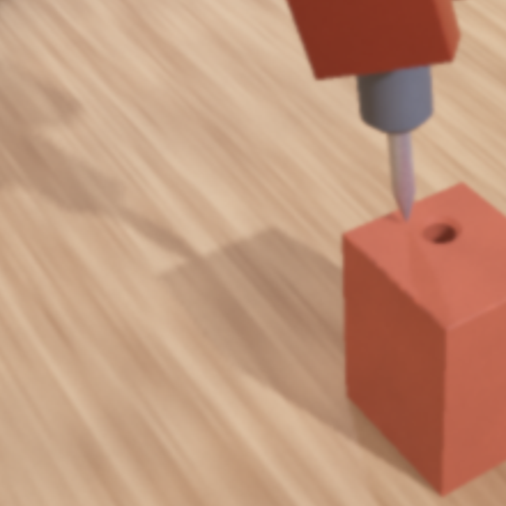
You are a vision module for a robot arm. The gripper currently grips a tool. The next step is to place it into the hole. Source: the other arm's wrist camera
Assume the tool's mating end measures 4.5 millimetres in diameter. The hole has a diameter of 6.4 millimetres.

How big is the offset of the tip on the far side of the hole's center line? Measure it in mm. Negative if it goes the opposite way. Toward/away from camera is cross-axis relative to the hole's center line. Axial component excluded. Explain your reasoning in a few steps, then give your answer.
Tip at (406, 221), hole at (439, 229)
Gap along the axis ≈ 1.1 mm
Pushed straight in, it lands at (406, 225)
Its miss has a component of 3.2 px away from the camera
Scale that way ≈ 3.33 px/mm
Offset = 3.2 / 3.33 = 1.0 mm
Answer: +1.0
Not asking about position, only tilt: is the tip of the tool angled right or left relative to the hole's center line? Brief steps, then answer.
Tip at (406, 221)
30 mm back along its center line: (394, 83)
If it were straight, that would be at (407, 85)
The difference has a component of 13.1 px left
At about 5.73 px/mm, that's 13.1 / 5.73 = 2.3 mm
Its rear end leans asin(2.3 / 30) = 4° that way, so its tip points right
Answer: Right
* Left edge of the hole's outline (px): (422, 229)
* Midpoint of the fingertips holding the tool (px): (400, 25)
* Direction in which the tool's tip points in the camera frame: [0.05, 0.85, 0.53]
